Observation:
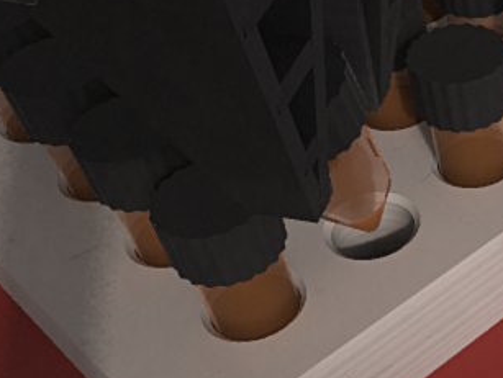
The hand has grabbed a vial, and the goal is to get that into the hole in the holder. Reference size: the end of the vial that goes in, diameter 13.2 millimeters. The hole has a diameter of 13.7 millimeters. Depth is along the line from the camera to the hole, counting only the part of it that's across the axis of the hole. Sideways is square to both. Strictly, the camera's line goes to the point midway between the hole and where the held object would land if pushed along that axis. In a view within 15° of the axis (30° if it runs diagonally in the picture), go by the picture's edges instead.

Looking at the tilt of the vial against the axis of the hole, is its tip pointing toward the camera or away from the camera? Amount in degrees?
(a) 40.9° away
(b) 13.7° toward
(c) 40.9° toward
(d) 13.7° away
d

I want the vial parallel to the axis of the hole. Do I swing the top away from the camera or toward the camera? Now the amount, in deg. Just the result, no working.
Away, 13.7°

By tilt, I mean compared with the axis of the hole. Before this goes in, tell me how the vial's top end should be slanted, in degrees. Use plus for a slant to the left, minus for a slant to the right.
-7.6°

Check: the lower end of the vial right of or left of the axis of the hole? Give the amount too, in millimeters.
Left, 0.2 mm

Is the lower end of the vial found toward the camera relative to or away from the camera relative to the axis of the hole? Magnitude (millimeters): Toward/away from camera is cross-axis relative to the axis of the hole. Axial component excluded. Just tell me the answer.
Toward, 0.1 mm

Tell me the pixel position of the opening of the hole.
(371, 225)

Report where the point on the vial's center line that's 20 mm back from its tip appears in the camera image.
(332, 158)

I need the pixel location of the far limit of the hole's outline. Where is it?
(364, 198)

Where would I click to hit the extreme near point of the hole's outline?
(379, 253)

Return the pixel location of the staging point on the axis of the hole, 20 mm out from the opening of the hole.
(345, 133)

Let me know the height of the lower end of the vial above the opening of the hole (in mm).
0.6 mm

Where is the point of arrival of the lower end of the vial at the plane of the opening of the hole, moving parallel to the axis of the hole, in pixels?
(370, 225)

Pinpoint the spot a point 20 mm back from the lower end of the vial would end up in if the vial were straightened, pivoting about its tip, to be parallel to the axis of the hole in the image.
(343, 131)

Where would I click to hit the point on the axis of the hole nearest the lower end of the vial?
(371, 222)
